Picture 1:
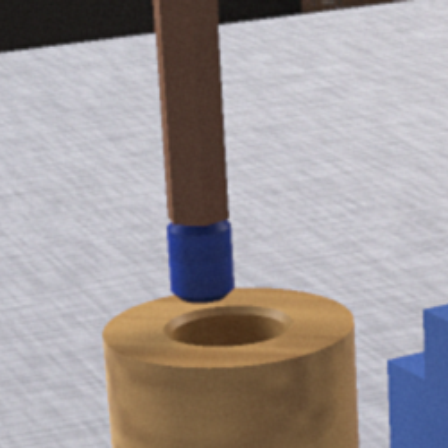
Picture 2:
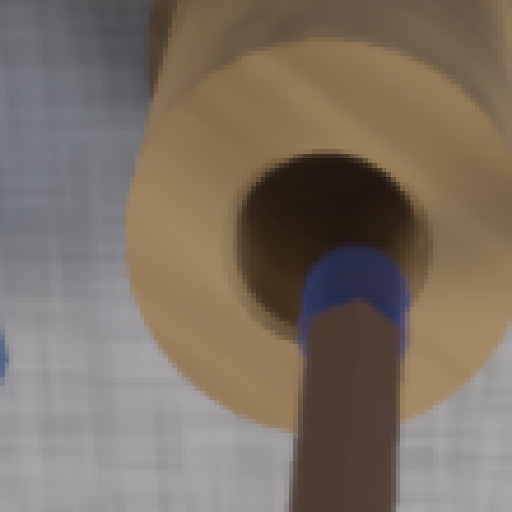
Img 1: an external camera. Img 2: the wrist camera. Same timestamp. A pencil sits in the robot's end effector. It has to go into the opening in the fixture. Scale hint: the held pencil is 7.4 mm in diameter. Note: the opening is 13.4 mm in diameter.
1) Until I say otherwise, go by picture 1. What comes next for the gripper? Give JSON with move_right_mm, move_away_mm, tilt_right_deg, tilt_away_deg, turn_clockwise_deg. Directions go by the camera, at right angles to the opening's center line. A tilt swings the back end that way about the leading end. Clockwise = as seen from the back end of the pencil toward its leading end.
{"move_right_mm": 2.7, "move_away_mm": -0.9, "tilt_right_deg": 0, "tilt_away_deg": 0, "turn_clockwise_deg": 0}
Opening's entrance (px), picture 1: x=228, y=325
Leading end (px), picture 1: x=203, y=296
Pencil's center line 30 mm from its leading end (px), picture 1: x=187, y=34
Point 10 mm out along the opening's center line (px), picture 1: x=223, y=241
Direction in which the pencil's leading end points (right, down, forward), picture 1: [0.04, 0.92, 0.40]
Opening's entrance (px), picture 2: x=326, y=249
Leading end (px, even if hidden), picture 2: x=356, y=292
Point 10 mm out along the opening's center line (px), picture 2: x=321, y=308
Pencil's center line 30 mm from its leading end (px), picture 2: x=341, y=495
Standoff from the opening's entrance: 3.4 mm
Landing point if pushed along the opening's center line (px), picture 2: x=358, y=272
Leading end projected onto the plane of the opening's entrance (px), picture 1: x=205, y=324

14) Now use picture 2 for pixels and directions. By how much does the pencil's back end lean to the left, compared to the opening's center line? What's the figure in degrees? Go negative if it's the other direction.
0
